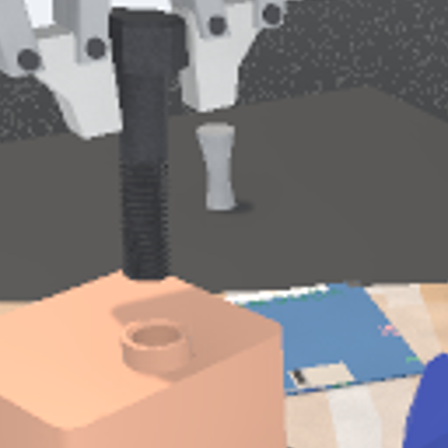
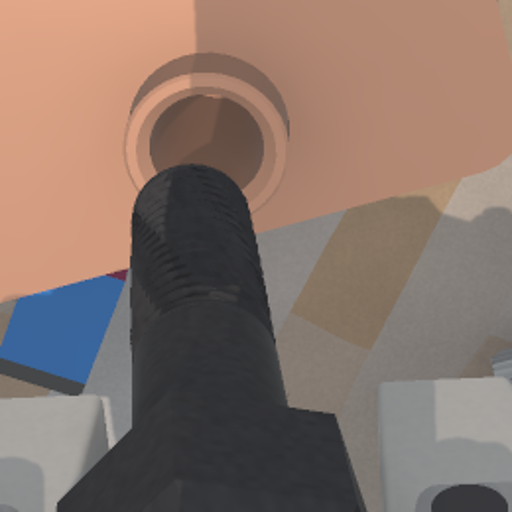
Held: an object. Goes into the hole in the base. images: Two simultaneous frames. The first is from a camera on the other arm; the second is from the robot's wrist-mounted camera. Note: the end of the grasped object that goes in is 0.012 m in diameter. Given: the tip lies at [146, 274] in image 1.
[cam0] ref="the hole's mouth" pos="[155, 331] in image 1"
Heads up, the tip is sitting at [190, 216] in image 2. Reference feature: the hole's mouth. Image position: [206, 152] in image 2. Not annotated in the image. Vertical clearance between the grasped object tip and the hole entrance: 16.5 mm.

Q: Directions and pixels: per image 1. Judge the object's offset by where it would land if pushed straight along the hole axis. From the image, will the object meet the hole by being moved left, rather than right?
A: No

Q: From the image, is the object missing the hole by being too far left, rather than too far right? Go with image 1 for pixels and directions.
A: Yes

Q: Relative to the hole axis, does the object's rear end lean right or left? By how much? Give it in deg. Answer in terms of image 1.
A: Right, 5°

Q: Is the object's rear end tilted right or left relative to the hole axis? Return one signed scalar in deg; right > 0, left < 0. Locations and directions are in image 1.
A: 5

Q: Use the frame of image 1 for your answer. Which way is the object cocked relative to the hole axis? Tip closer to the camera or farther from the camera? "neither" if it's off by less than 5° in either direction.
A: neither

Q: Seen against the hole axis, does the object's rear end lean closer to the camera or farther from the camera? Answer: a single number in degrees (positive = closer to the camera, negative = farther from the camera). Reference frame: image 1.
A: -3
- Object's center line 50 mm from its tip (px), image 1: [141, 69]
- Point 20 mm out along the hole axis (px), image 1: [147, 260]
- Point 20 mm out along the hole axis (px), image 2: [197, 229]
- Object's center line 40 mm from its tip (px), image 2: [212, 433]
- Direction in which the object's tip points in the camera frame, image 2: [-0.15, -0.37, 0.92]
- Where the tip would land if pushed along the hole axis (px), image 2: [198, 154]
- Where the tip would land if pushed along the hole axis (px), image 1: [152, 332]
